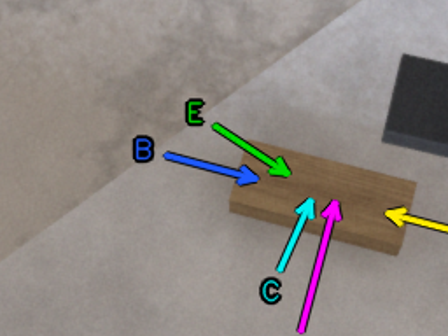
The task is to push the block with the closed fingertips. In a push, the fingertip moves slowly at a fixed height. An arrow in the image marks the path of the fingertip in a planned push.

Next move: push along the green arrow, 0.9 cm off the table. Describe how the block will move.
It slides along with almost no turn.
